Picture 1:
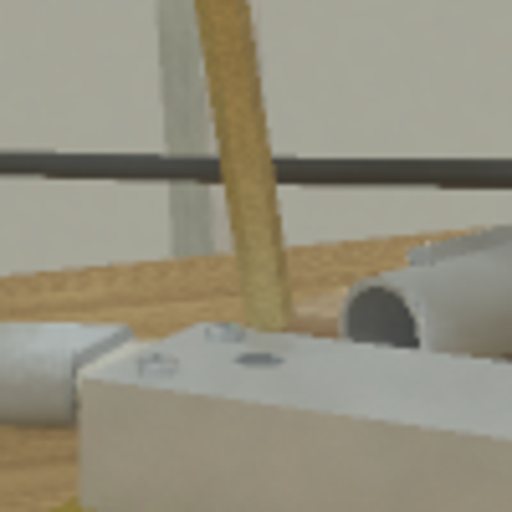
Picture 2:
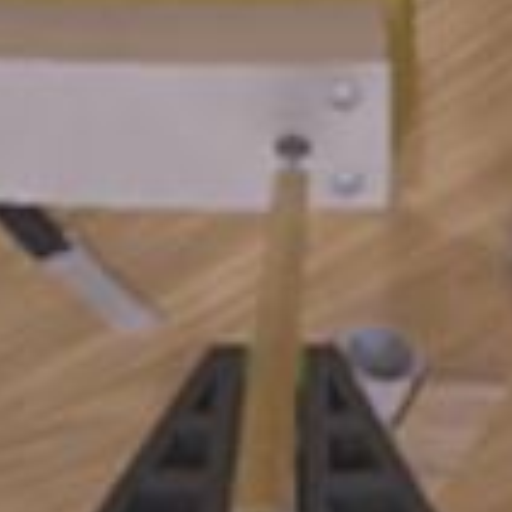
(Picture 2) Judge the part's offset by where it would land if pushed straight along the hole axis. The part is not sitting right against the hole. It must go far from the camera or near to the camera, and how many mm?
Near to the camera, by 2.3 mm.
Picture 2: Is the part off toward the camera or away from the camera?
away from the camera
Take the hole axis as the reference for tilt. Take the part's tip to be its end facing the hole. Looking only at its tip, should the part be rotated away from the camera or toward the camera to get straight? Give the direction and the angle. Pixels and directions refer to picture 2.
Toward the camera, 22°
